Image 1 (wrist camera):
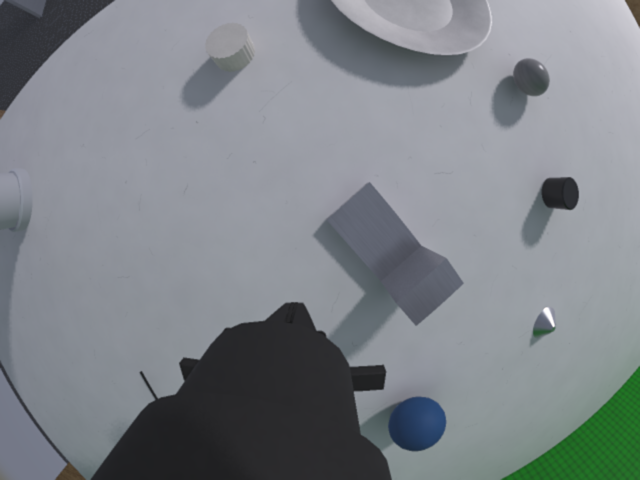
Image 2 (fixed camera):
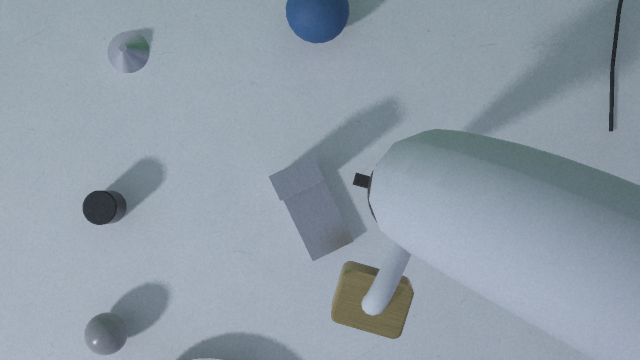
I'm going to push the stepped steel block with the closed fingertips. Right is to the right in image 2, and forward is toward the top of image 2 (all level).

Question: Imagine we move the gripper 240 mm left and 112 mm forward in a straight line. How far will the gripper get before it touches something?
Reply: About 70 mm
